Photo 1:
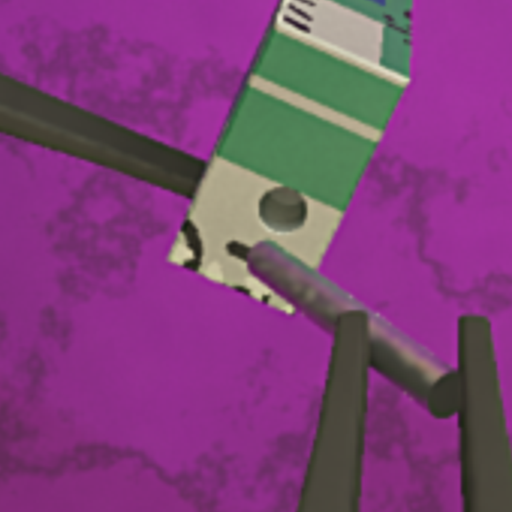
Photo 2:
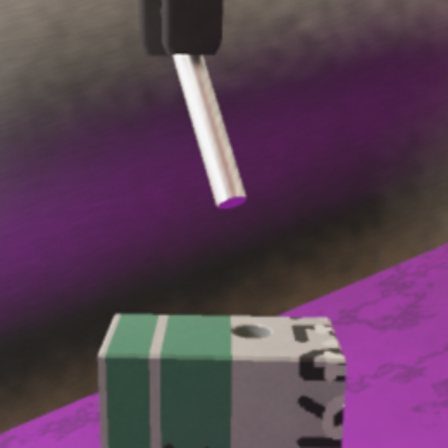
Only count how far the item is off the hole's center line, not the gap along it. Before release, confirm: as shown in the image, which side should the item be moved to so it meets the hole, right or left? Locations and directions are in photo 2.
Right
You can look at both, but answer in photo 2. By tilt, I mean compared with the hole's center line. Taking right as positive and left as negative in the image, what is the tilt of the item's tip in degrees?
17°
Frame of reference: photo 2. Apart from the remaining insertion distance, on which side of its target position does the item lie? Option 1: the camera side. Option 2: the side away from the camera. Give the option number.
1
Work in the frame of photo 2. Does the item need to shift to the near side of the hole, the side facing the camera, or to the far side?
far
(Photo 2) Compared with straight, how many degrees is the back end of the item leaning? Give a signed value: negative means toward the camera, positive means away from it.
+31°
